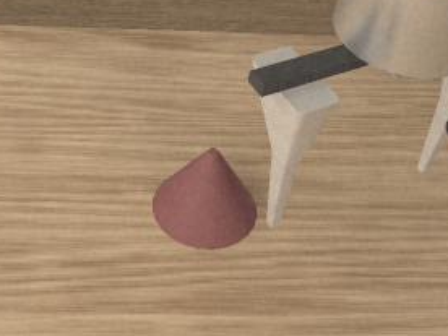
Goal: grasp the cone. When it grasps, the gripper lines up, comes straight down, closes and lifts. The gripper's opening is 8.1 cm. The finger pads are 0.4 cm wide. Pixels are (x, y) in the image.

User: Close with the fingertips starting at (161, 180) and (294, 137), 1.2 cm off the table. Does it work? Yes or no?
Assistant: No
